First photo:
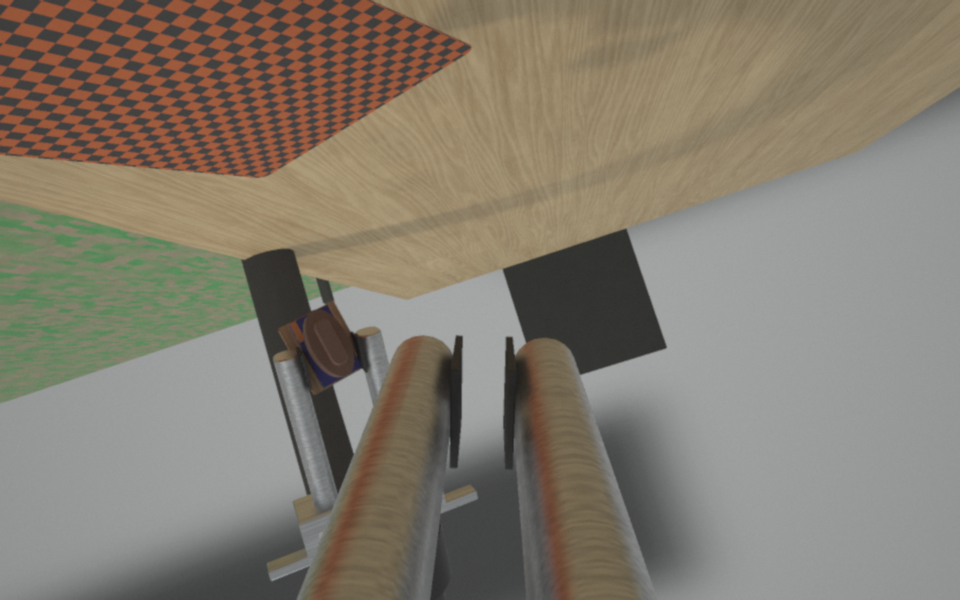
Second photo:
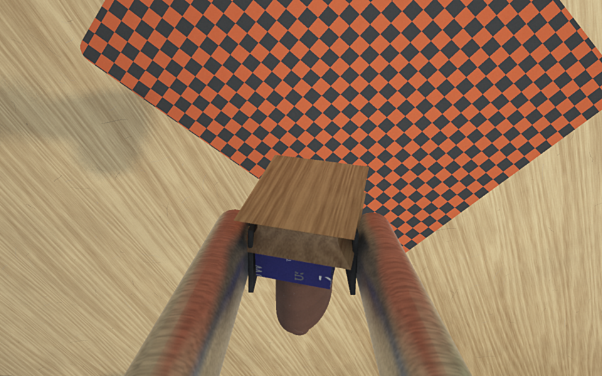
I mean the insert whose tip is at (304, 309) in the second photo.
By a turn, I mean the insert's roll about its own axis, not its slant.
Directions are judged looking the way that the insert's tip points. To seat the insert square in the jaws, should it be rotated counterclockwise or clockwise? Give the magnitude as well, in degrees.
12 deg counterclockwise
